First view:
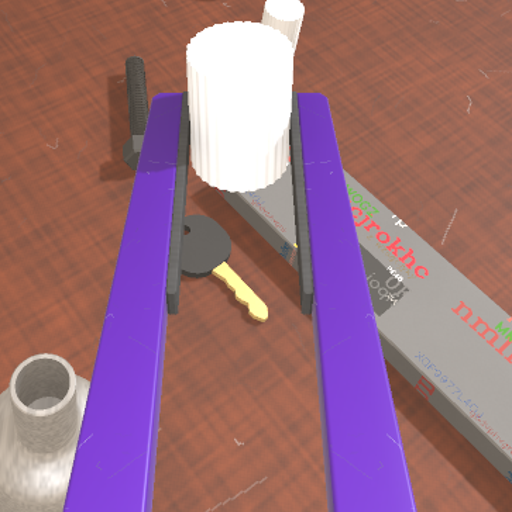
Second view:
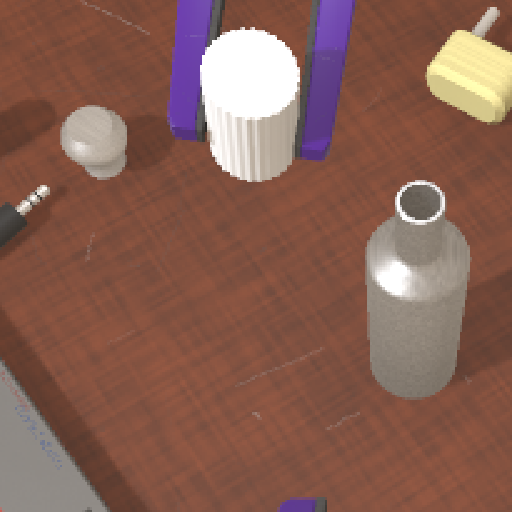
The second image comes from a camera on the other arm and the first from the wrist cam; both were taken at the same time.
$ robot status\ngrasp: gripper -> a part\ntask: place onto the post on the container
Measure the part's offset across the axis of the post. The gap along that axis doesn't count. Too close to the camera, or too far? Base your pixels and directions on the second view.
Too close.
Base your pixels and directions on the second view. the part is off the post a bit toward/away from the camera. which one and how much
toward, 16.6 mm
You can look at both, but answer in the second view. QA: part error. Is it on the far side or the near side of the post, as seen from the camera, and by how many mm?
Near side, 16.6 mm
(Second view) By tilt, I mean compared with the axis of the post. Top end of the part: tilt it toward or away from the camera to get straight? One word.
away
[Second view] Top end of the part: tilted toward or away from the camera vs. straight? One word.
toward
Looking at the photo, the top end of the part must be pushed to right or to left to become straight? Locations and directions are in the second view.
left
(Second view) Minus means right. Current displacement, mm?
35.9 mm
